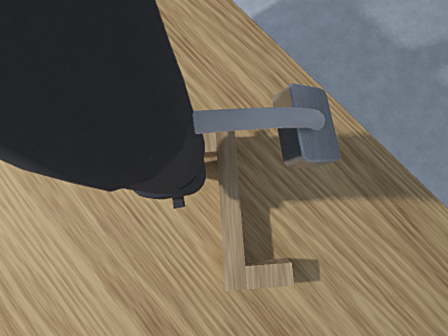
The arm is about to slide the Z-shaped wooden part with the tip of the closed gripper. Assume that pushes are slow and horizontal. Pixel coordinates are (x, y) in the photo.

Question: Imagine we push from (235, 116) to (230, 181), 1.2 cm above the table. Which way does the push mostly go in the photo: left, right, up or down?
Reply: down

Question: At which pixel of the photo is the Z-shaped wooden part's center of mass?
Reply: (230, 206)

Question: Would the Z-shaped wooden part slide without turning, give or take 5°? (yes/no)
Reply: yes
